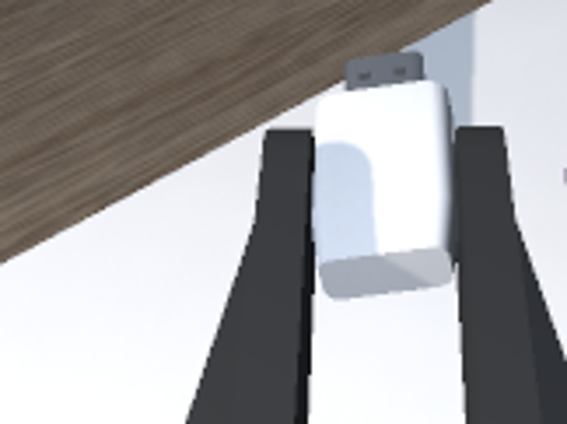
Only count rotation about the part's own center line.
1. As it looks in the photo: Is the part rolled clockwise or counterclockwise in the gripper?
counterclockwise
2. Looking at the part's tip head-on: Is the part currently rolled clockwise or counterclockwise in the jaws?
clockwise
